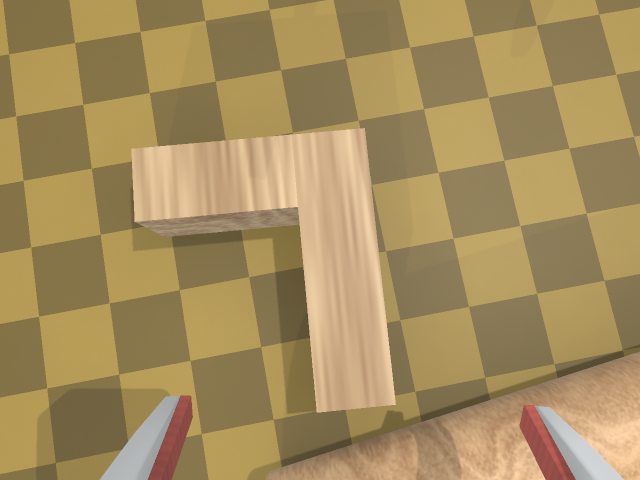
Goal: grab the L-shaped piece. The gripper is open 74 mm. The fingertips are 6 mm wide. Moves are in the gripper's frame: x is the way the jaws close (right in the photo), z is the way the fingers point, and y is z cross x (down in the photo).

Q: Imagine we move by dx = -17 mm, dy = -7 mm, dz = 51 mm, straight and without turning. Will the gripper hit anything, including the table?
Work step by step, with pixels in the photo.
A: Path of the gripper's tip: [356, 410] to [295, 280]
Height above the table: 68 mm to 27 mm
Nothing is in the way.
Answer: No

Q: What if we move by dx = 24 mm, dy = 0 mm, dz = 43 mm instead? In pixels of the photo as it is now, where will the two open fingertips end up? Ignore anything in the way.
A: [303, 313] and [549, 320]

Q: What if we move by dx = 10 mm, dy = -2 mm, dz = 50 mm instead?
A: [262, 295] and [499, 301]

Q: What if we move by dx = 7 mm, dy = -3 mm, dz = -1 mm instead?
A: [221, 400] and [555, 409]

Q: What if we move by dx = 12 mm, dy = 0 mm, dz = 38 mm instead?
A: [264, 319] and [515, 326]
